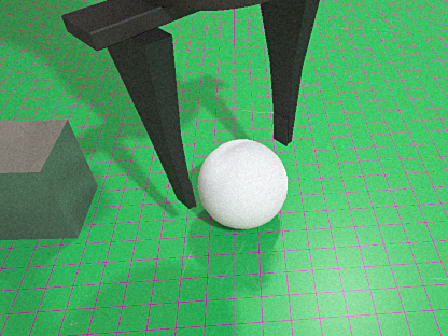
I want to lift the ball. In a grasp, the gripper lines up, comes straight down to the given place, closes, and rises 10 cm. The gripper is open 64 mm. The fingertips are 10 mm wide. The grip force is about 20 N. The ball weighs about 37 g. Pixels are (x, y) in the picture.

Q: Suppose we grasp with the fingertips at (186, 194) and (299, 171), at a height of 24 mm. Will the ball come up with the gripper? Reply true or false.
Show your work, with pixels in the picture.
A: Way in: clear.
The fingers overlap it by 25 mm from their tips.
Width at the pads: 48 mm
Once gripped, the pads press on it head-on.
Weight: about 37 g
Center of mass: (243, 184), 1 mm horizontally from the middle of where it's gripped
The pads can hold that.
Answer: true
